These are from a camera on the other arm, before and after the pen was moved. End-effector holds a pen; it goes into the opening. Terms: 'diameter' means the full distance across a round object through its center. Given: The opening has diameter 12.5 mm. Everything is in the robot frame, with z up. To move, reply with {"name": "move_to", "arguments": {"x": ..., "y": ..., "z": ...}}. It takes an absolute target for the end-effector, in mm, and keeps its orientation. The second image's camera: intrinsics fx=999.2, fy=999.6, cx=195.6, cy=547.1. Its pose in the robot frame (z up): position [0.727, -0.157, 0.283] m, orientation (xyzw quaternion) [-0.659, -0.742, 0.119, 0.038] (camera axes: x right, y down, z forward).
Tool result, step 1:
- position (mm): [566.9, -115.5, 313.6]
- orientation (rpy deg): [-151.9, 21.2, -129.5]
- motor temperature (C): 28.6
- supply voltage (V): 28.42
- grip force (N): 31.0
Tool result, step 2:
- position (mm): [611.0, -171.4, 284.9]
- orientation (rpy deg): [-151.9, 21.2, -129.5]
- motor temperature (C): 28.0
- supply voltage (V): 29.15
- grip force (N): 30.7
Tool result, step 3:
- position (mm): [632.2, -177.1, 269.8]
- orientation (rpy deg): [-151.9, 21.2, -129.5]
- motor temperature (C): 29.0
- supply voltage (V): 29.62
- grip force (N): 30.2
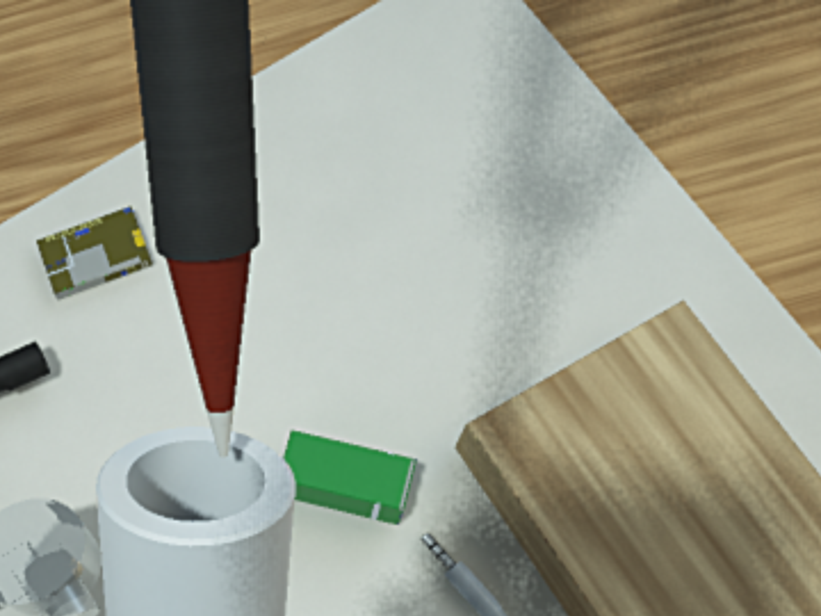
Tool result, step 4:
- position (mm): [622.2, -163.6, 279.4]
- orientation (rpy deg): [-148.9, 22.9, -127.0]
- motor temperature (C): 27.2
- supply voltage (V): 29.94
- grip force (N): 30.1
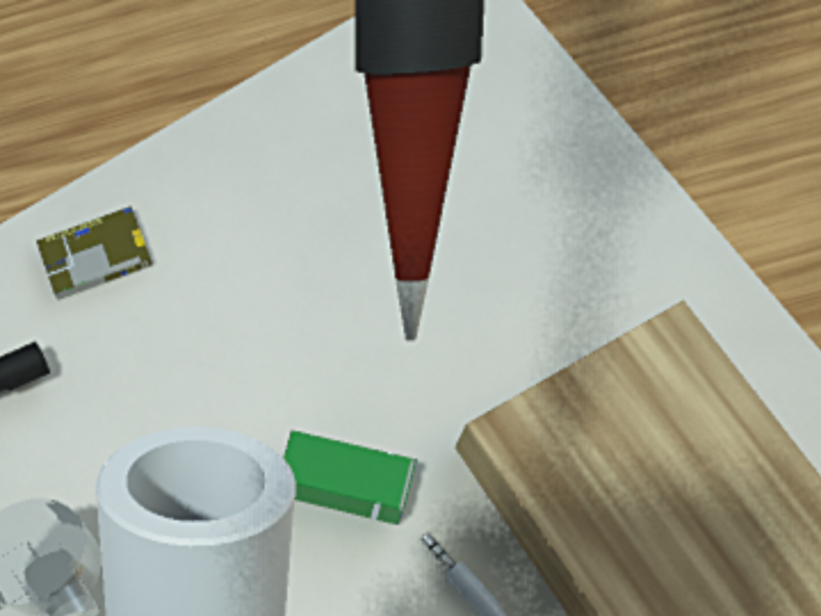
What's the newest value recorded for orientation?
[-148.9, 22.9, -127.0]

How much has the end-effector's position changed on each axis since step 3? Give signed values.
[-10.0, 13.5, 9.6]

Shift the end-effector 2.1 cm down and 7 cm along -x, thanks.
{"name": "move_to", "arguments": {"x": 552.2, "y": -163.6, "z": 258.4}}
